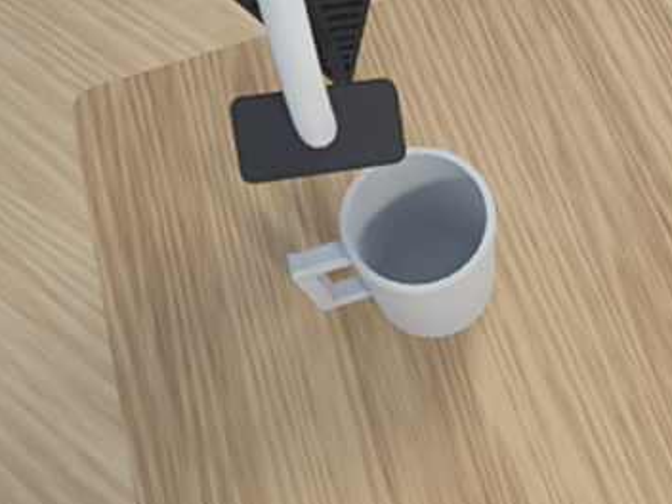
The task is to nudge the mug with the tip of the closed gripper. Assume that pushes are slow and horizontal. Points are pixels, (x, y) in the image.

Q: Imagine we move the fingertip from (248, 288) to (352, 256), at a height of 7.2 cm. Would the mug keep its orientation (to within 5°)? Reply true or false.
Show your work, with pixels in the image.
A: In the image, it goes mostly right.
The center of mass is at (415, 257). Projected to the push's height, it's at (410, 240).
The push's line passes through the center of mass.
Pushing right, through the center of mass, slides it with almost no turn.
Answer: true
